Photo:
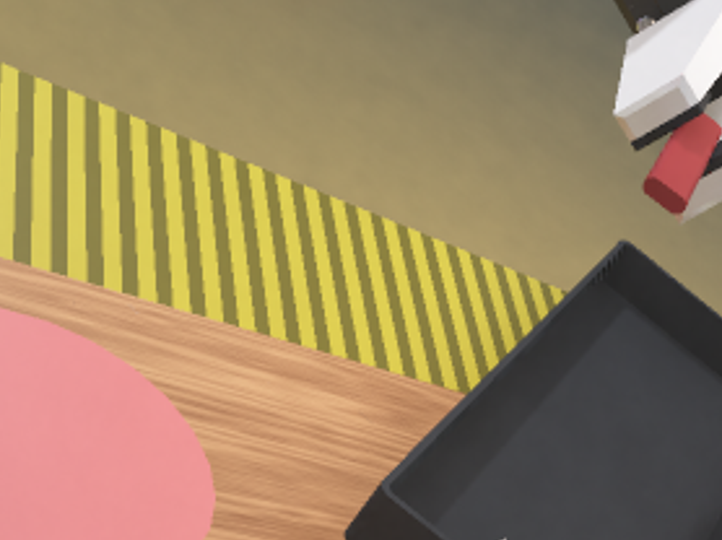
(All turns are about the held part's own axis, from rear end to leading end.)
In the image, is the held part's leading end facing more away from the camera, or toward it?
Toward
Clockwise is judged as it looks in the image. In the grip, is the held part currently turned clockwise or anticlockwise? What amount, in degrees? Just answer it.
23° anticlockwise
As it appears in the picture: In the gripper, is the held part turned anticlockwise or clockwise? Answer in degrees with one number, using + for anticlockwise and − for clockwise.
23
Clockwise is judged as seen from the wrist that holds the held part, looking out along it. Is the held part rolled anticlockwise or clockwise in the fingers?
Clockwise
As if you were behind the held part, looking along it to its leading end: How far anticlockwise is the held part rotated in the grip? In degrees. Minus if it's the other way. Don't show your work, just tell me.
-23
